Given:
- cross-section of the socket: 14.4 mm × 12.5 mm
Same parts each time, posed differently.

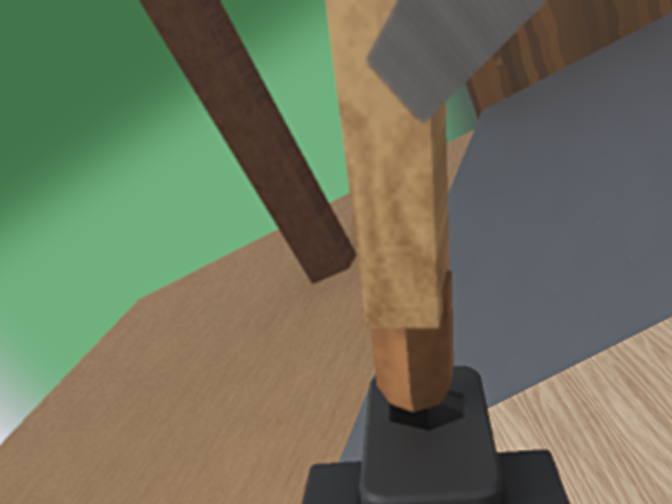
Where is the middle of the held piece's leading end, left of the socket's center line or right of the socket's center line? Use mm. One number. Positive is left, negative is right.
2
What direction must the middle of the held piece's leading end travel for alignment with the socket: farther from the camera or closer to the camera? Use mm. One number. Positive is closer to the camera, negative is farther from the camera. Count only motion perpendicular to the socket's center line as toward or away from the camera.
0
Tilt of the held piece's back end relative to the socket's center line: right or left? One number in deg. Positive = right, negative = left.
0
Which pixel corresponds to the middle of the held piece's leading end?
[417, 395]
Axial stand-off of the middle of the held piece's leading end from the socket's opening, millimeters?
2 mm

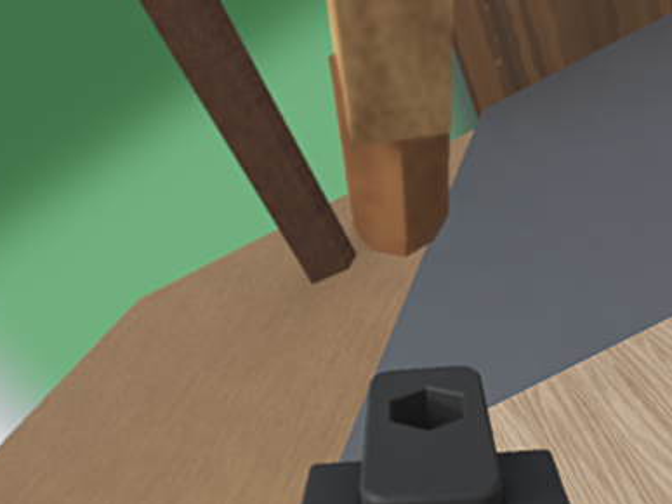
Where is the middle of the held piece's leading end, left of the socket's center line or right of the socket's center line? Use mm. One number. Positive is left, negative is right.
2
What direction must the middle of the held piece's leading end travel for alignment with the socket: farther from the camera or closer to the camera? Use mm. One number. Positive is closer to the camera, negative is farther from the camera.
-5
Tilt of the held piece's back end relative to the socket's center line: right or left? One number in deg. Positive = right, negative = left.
1
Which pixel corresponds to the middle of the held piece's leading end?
[399, 234]
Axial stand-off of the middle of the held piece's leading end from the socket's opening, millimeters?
29 mm

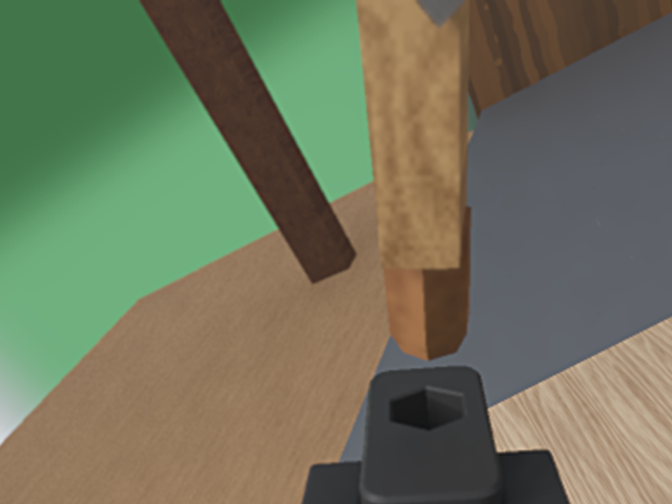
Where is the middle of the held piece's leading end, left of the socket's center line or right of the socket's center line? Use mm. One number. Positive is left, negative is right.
-1
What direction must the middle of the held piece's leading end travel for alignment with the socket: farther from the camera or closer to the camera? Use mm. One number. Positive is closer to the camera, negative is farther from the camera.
1
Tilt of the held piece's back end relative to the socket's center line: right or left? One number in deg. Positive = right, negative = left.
1
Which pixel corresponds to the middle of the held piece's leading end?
[431, 344]
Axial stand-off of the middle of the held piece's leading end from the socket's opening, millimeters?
11 mm

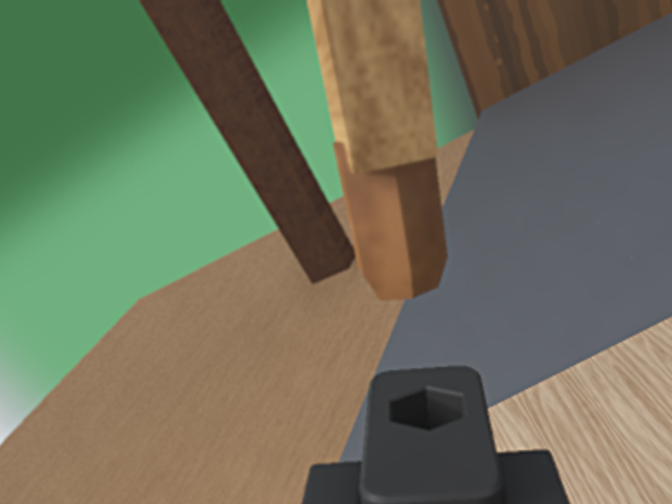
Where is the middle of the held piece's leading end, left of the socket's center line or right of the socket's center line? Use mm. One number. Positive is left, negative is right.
2
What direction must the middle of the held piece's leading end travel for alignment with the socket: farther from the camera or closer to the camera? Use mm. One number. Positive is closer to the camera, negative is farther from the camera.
-2
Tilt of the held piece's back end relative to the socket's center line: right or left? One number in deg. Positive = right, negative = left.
-5
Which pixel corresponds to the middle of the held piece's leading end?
[406, 290]
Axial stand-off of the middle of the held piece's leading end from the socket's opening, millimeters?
21 mm

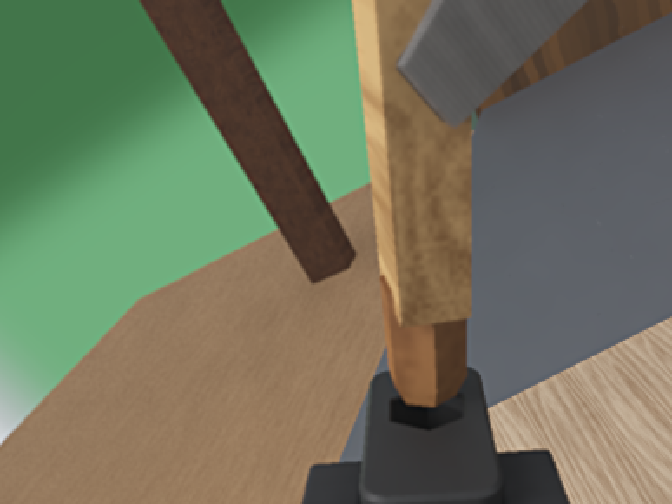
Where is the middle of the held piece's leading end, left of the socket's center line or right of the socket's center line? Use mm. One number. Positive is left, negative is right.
0
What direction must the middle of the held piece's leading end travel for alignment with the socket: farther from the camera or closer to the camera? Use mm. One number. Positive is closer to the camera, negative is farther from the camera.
2
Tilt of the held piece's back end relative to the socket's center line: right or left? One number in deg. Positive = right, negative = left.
0
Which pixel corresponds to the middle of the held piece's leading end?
[428, 392]
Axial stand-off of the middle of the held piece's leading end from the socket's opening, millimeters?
2 mm

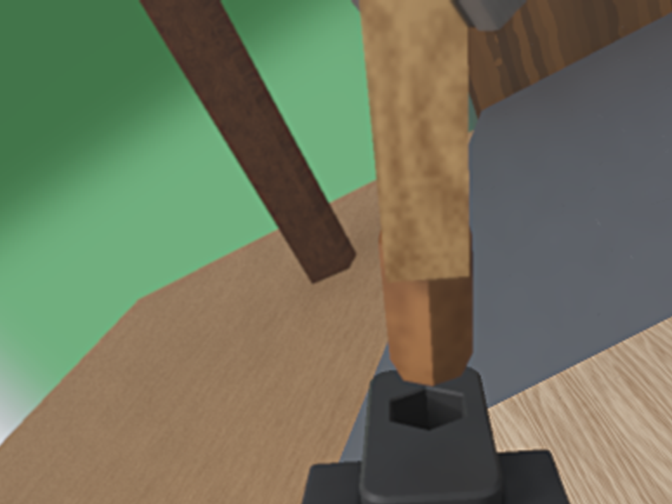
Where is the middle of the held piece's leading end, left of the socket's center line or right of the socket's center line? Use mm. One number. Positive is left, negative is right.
-1
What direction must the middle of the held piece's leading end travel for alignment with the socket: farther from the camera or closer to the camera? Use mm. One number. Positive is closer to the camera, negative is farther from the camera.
-7
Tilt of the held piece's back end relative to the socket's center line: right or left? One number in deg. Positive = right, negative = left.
0
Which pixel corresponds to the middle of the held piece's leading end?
[432, 370]
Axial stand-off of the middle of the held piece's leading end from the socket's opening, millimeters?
10 mm

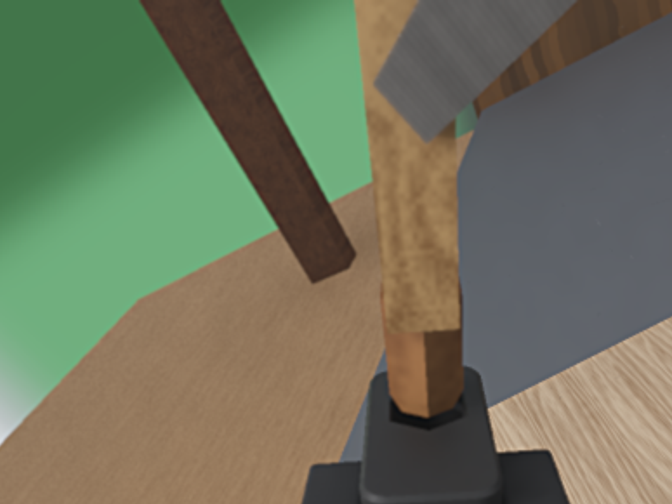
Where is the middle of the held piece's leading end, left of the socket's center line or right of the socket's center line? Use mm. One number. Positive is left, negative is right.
0
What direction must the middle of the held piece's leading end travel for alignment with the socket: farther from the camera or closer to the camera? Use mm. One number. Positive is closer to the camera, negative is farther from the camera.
0
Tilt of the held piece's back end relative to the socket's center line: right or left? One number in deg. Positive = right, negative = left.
0
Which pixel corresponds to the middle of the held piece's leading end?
[427, 402]
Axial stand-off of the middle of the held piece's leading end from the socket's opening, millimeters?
1 mm
